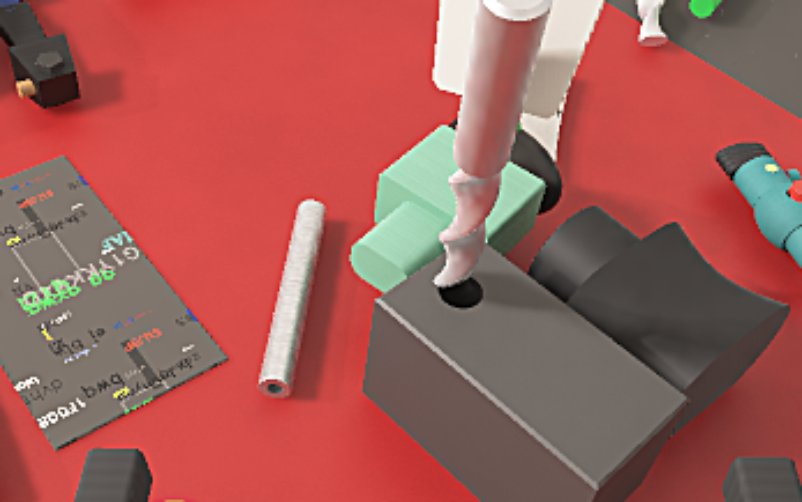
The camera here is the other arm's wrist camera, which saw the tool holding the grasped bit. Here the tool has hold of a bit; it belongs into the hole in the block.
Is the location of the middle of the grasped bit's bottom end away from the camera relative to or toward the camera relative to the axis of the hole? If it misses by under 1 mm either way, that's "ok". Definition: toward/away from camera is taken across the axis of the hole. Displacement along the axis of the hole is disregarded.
away
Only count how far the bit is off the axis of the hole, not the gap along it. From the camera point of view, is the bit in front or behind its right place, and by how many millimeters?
Behind, 3.2 mm
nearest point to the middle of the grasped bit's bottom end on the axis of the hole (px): (461, 287)
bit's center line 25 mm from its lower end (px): (462, 235)
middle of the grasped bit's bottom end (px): (453, 276)
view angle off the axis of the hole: 42°
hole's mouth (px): (460, 291)
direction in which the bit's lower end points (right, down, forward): [0.01, 0.37, 0.93]
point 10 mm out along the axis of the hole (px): (466, 265)
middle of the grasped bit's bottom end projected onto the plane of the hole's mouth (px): (452, 279)
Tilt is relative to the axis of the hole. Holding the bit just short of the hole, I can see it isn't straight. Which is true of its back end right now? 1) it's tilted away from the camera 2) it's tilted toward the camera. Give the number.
2
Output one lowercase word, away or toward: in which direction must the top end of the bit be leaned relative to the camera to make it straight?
away
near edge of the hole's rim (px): (456, 307)
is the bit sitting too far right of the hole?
no
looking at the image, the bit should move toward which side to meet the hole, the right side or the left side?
the right side
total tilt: 20°
